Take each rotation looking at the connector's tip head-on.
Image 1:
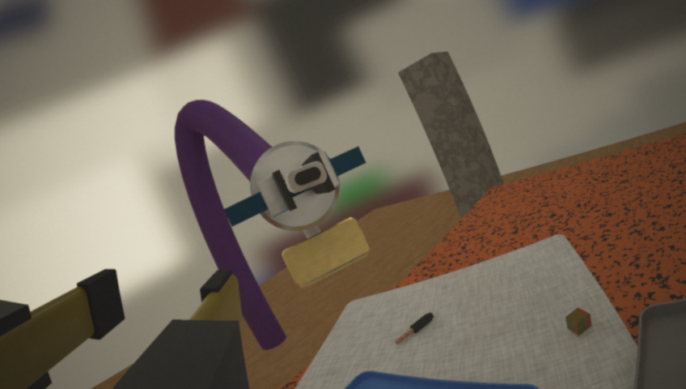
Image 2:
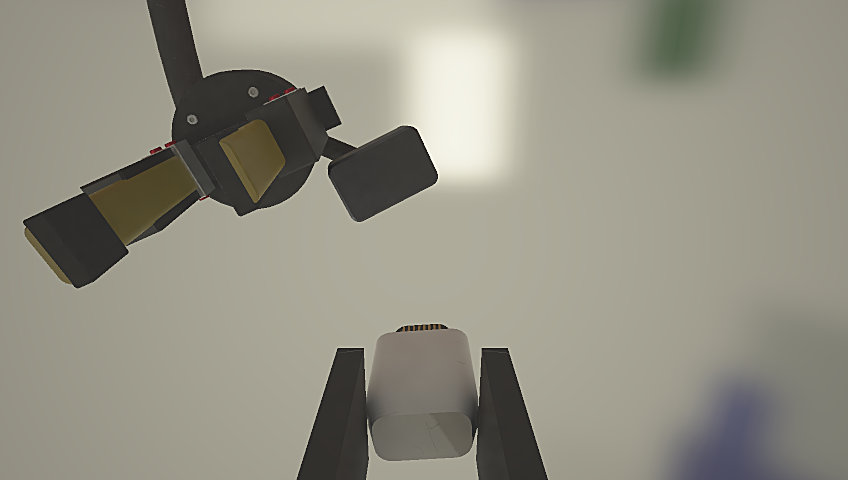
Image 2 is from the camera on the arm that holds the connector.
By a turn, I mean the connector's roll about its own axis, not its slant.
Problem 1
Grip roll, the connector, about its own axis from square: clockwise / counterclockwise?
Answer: Clockwise
